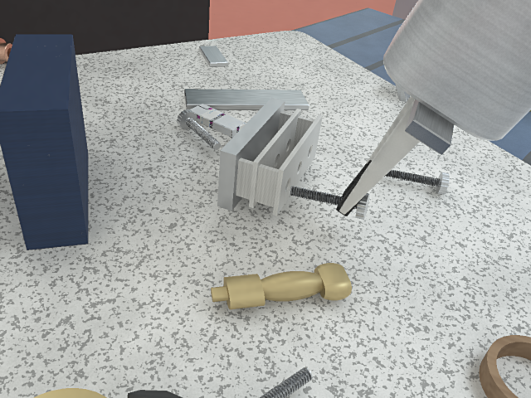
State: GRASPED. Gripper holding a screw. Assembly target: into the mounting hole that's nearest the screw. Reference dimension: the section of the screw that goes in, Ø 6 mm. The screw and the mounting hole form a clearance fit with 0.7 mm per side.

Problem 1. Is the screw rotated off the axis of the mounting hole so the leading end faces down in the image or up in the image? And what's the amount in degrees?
5° down
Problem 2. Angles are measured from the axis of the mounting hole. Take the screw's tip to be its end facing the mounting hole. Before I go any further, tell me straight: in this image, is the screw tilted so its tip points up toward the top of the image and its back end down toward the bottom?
No
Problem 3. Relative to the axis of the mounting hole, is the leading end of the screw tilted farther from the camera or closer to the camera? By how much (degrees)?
2° farther
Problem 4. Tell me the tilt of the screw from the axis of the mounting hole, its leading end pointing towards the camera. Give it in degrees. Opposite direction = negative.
-2
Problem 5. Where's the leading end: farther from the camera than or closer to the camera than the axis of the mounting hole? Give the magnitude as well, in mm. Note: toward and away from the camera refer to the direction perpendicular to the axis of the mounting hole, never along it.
Unclear from this view: probably between 15 mm closer and 3 mm closer. A closer look or another angle would help.
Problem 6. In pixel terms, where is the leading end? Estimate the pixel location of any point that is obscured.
x=291, y=190
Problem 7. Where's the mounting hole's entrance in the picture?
x=288, y=184
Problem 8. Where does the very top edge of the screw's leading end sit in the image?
x=292, y=185
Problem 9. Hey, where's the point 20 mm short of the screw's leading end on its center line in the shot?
x=325, y=197
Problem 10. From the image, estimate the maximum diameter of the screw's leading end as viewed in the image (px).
10
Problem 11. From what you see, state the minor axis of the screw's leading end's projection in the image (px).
2
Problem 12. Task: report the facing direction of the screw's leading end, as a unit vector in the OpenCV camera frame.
[-0.94, -0.21, 0.28]
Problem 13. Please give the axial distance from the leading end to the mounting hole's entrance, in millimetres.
4
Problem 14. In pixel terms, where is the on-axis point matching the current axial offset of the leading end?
x=294, y=186
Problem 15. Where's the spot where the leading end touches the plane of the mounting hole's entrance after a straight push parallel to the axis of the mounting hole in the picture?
x=284, y=188
